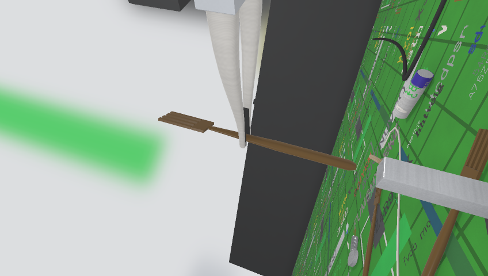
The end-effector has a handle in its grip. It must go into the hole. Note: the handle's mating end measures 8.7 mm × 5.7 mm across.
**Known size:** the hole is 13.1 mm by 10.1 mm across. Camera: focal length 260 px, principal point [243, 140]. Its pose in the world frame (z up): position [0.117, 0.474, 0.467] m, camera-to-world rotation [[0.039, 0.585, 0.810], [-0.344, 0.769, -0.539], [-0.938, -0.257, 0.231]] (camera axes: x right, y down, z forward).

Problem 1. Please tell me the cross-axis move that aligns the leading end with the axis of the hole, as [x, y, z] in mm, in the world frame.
[-2.7, 0.6, 0.0]
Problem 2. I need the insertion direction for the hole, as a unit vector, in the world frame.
[0.00, 0.00, -1.00]
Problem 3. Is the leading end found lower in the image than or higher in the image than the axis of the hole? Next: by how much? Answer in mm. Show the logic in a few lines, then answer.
Leading end at [355, 167], hole at [380, 171]
Gap along the axis ≈ 14.1 mm
Pushed straight in, it lands at [378, 173]
Its miss has a component of 1.7 px toward the bottom of the picture
Scale that way ≈ 1.56 px/mm
Offset = 1.7 / 1.56 = 1.1 mm
=> lower, 1.1 mm
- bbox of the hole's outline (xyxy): [376, 162, 383, 181]
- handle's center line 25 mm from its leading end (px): [317, 156]
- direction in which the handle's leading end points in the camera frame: [0.94, 0.26, -0.23]
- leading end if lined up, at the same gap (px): [356, 165]
